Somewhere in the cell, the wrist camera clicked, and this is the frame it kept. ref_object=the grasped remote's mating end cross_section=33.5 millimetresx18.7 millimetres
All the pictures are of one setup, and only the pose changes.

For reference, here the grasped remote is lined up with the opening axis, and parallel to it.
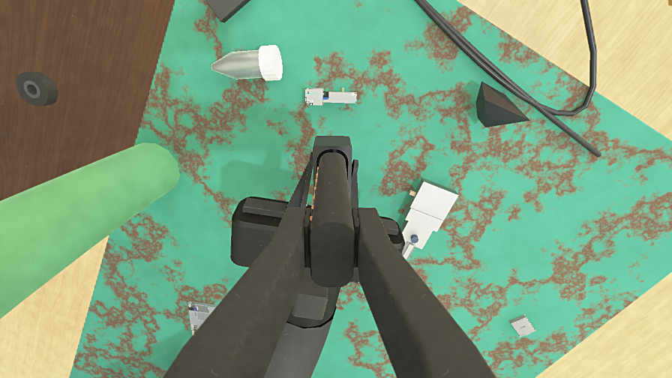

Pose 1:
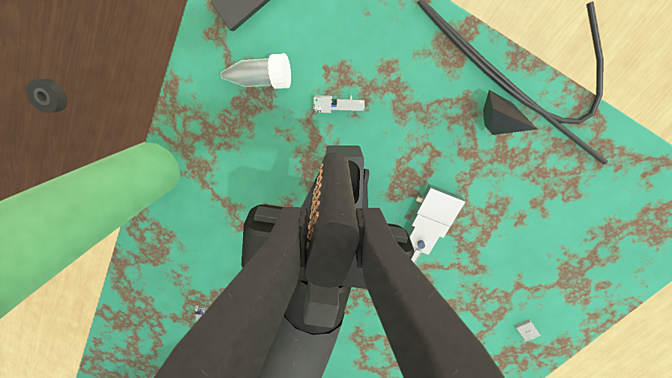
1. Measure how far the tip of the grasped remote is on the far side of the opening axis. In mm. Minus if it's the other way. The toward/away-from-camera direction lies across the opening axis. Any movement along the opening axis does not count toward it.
-8.3

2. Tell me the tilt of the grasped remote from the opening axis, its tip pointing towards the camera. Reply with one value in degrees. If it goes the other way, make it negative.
0

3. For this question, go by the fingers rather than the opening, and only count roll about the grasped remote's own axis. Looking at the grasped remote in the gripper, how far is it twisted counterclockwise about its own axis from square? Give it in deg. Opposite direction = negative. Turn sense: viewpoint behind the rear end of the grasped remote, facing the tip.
-16

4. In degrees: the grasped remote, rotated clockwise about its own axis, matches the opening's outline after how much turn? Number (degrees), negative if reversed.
-16

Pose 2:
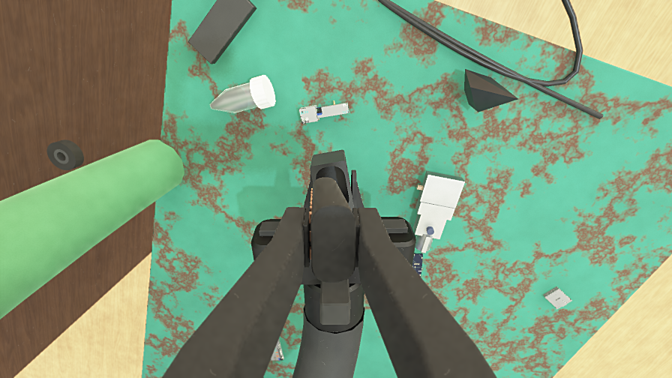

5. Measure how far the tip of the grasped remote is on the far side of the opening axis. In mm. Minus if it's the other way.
3.0

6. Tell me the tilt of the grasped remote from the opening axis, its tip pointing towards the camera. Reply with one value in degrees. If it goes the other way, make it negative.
-14

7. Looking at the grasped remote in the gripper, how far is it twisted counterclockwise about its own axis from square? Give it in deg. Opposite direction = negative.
0

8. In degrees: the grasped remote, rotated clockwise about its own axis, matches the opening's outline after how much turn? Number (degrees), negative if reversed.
-11

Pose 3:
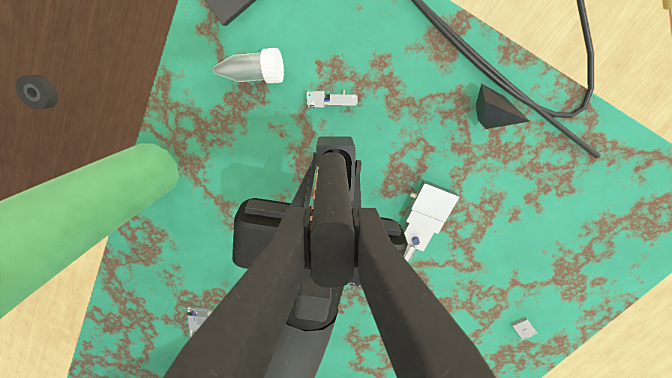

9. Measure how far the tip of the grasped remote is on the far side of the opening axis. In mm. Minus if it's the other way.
-0.1

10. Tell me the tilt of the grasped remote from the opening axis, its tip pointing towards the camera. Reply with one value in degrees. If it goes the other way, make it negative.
1

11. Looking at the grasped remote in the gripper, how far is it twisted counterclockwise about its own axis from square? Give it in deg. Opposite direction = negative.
0

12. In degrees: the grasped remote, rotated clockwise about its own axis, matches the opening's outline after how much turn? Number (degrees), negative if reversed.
0
